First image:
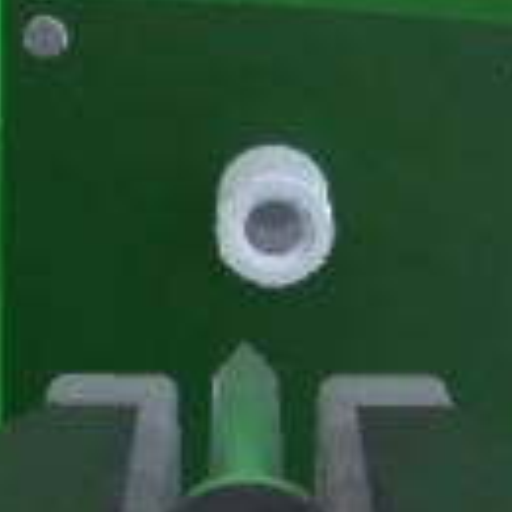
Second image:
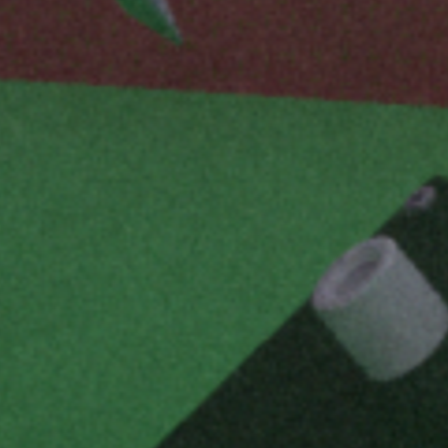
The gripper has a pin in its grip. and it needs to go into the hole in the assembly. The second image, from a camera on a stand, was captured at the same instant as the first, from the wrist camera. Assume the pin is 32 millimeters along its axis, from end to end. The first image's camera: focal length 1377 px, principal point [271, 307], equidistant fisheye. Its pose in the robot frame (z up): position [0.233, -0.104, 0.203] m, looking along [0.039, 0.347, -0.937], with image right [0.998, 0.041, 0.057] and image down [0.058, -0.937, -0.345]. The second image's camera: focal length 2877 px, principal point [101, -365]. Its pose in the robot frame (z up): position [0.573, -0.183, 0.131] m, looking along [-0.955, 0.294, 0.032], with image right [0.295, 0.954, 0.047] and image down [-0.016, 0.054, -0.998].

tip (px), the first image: [245, 345]
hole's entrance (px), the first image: [274, 232]
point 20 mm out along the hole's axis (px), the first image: [277, 302]
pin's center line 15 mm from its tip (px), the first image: [245, 429]
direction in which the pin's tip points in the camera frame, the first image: [-0.02, -0.40, 0.92]
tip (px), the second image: [181, 44]
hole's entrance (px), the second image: [351, 272]
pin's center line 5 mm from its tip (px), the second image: [156, 14]
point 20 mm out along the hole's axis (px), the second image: [253, 154]
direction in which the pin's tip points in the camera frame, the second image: [0.62, 0.76, 0.19]
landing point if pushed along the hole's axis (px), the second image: [354, 254]
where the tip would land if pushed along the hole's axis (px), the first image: [246, 210]
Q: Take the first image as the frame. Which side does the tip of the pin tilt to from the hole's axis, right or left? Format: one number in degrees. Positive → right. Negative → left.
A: 0
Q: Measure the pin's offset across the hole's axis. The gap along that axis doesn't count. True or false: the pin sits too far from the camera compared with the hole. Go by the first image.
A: False
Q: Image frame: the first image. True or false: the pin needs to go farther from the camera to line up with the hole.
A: True
